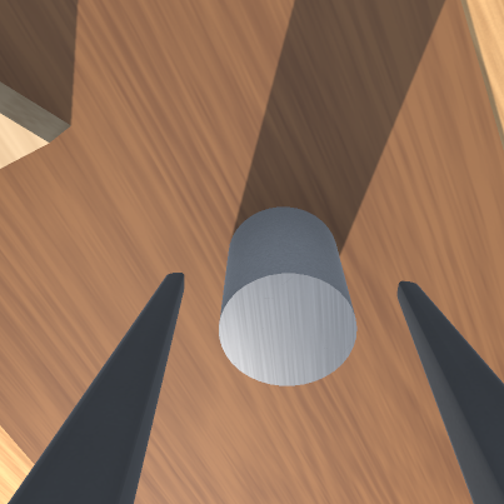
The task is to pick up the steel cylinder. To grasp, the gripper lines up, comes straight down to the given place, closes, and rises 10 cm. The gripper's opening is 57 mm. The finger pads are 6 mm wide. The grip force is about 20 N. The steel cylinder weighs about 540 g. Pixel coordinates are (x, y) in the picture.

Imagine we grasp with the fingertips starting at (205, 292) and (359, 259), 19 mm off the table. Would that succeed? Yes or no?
Yes
